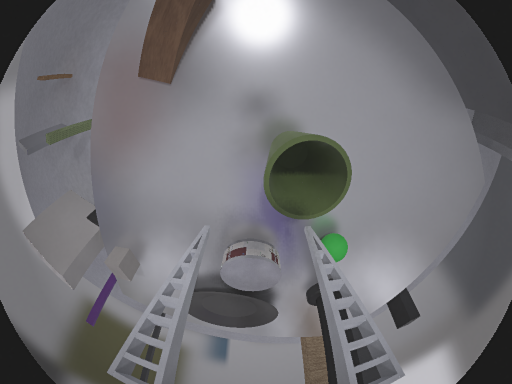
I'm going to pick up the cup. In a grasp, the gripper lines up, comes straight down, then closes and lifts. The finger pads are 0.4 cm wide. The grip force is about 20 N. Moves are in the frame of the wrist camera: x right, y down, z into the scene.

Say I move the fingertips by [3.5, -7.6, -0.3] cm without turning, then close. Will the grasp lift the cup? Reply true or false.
false
